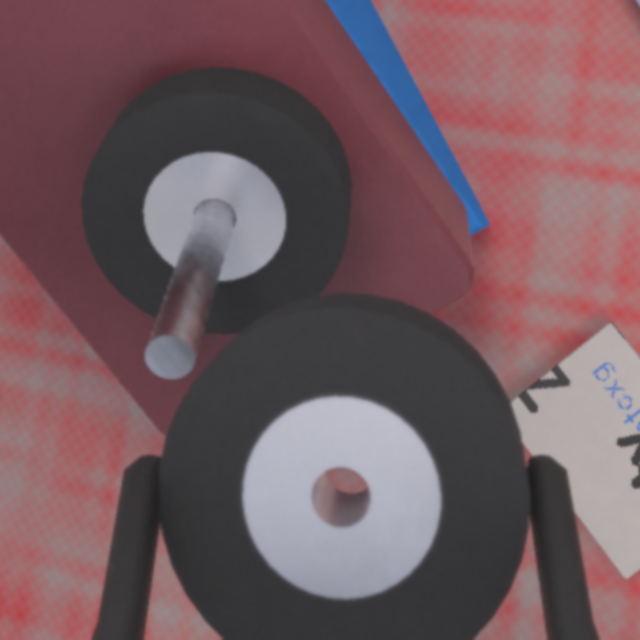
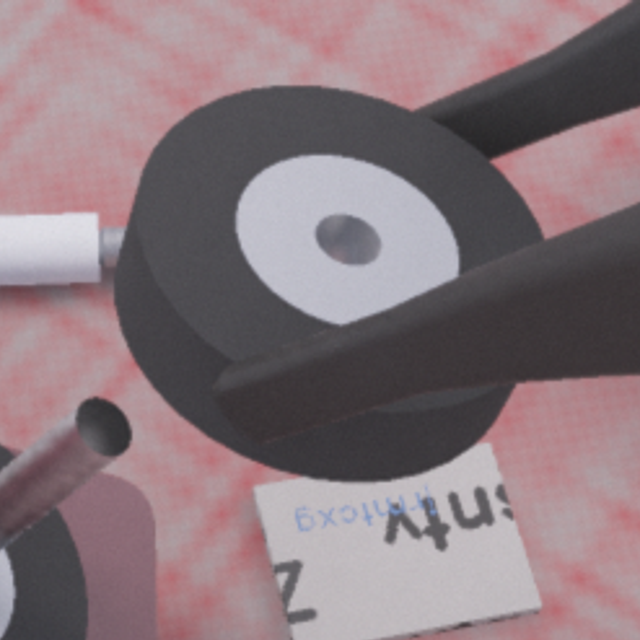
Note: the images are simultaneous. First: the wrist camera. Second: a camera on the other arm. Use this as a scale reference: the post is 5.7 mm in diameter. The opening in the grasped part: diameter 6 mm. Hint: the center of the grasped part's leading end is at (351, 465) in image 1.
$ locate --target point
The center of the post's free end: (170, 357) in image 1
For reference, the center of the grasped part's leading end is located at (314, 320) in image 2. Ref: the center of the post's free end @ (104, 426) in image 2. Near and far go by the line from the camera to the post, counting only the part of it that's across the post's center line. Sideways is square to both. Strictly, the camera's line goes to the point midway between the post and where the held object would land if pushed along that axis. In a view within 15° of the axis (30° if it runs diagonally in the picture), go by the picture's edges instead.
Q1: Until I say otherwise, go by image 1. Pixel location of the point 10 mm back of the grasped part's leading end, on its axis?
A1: (341, 494)

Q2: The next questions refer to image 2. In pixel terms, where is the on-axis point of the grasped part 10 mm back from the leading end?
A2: (346, 245)

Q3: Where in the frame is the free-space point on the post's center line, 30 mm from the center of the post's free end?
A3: (310, 257)

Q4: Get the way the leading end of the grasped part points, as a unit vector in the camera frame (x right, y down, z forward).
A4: [-0.20, 0.53, 0.82]

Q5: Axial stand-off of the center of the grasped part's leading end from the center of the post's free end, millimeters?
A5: 6.9 mm

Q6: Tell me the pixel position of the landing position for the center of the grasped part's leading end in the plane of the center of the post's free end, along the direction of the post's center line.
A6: (271, 354)

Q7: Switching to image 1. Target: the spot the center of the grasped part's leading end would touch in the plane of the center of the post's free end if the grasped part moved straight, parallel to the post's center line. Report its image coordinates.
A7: (353, 426)

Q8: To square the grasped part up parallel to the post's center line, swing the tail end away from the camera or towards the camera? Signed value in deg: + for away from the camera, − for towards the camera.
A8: +21

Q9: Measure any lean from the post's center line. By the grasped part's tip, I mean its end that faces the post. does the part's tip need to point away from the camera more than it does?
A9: no

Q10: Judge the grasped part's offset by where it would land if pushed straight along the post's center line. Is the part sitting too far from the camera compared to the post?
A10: Yes

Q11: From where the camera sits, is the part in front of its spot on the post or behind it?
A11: behind
